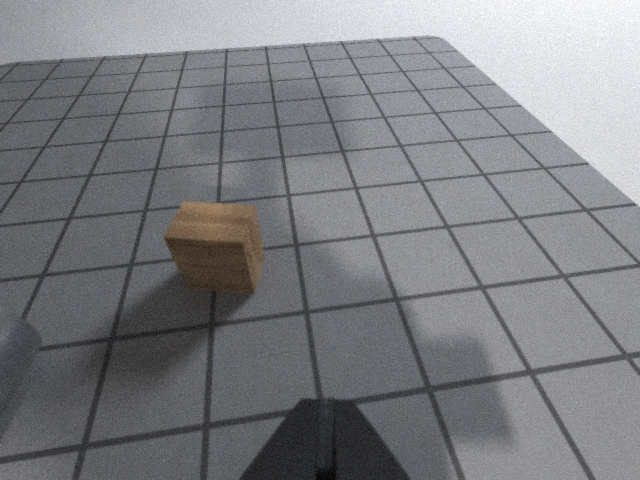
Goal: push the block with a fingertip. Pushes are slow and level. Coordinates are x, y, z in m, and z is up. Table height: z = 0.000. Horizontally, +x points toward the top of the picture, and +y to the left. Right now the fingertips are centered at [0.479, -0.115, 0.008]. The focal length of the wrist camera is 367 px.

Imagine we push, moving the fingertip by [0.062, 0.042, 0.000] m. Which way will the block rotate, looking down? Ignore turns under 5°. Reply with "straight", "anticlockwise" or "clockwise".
anticlockwise

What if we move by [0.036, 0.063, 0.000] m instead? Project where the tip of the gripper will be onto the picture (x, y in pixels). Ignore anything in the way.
[154, 313]

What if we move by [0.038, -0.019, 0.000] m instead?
[377, 308]

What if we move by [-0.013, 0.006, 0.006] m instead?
[304, 458]

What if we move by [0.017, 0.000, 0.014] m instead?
[325, 342]

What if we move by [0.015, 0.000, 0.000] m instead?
[325, 368]

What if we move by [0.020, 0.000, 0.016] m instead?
[325, 329]
